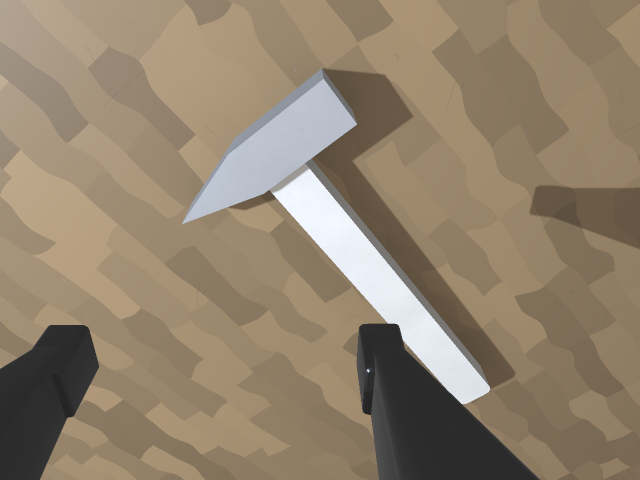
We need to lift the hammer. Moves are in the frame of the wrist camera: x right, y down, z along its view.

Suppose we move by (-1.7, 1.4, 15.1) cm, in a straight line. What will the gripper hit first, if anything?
Nothing

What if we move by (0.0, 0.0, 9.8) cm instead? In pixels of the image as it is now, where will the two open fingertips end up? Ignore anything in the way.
(191, 300) and (341, 300)
